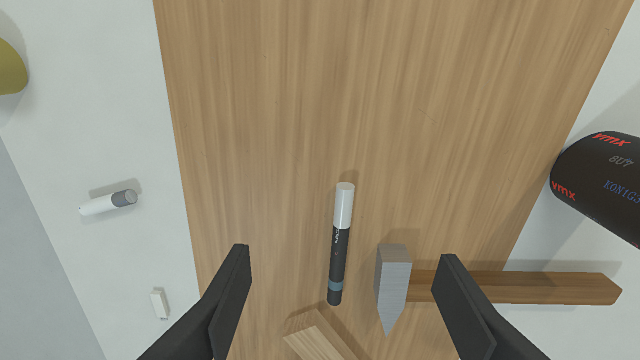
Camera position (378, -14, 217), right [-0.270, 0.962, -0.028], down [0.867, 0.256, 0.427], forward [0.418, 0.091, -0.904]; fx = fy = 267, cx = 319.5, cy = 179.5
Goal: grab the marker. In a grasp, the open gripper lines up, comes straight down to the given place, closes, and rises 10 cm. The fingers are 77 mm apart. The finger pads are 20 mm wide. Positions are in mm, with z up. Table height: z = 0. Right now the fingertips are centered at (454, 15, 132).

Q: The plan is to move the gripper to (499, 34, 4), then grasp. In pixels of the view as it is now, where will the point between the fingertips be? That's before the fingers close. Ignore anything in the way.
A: (341, 207)

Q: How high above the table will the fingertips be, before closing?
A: 4 mm

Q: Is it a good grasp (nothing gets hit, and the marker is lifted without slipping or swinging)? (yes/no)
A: yes

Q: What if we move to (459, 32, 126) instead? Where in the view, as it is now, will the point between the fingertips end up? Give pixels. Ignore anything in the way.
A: (374, 276)

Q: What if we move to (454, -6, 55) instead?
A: (307, 177)

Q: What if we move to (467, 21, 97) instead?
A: (343, 242)

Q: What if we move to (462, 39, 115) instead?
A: (382, 266)

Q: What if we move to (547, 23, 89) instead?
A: (310, 322)

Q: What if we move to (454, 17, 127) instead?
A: (347, 260)

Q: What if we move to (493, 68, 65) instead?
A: (392, 256)

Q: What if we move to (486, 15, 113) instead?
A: (322, 285)
